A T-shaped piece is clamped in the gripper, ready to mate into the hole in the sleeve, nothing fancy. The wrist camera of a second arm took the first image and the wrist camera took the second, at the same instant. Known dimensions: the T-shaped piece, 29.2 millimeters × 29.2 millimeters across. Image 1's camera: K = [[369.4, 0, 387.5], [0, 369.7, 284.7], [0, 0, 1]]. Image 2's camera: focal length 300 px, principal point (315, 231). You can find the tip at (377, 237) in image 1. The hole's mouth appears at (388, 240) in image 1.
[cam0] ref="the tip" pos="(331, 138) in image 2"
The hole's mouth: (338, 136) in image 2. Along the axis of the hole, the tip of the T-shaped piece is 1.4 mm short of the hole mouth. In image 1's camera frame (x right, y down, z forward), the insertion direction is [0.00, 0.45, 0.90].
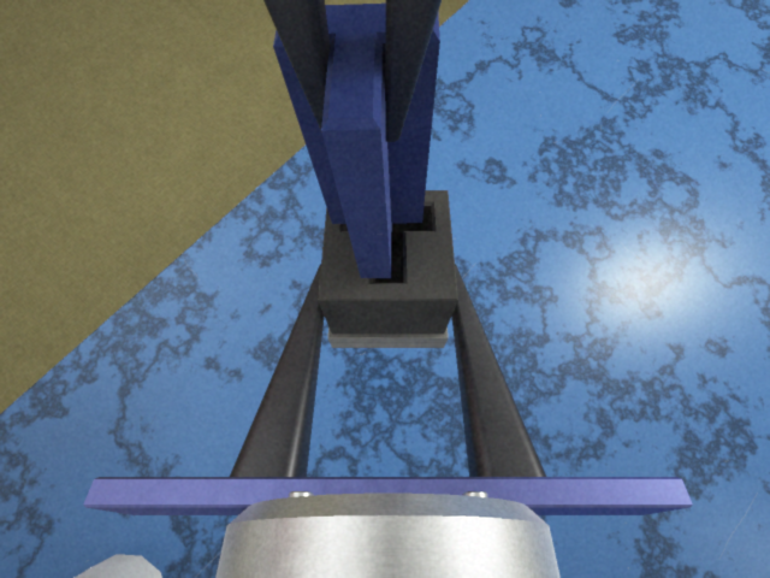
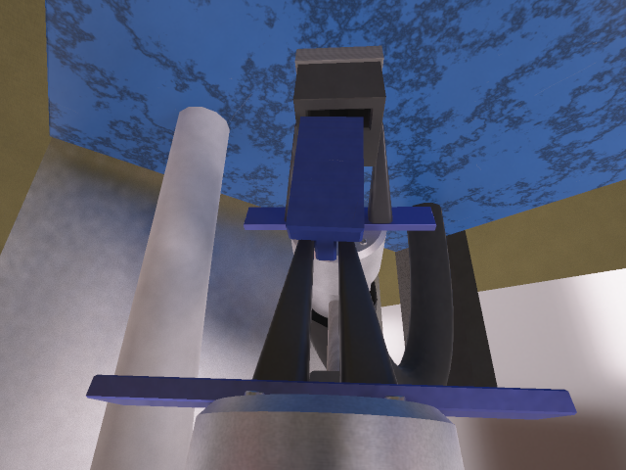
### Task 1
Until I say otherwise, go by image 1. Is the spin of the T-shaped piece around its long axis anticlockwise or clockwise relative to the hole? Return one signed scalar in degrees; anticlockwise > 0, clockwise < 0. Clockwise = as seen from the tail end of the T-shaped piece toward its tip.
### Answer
-0.5

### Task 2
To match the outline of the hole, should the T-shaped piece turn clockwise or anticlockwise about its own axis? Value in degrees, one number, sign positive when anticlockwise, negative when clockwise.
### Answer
0.5

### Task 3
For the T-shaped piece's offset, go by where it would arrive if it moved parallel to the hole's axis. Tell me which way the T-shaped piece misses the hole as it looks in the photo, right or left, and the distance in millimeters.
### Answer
Left, 3.5 millimeters

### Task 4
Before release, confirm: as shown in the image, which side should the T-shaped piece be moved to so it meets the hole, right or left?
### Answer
Right

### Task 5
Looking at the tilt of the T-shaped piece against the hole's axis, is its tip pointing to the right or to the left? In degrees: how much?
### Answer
Right, 2.1 degrees

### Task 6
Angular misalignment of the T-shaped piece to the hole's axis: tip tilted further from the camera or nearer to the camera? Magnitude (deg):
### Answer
Further, 4.8 degrees

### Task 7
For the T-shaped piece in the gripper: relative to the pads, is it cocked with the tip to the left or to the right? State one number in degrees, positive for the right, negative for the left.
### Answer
2.3

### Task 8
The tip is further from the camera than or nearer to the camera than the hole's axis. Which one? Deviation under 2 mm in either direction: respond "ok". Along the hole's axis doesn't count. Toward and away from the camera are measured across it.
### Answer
ok

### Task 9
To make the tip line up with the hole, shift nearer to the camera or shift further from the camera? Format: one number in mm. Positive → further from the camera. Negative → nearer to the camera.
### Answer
-0.2
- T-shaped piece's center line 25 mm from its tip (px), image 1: (371, 190)
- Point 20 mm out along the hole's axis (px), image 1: (388, 200)
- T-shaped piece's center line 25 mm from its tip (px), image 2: (329, 176)
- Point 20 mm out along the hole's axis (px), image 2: (338, 164)
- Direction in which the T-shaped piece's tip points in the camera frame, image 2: [0.07, -0.87, 0.48]
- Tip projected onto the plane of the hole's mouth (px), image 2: (331, 136)
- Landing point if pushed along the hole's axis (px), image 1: (377, 240)
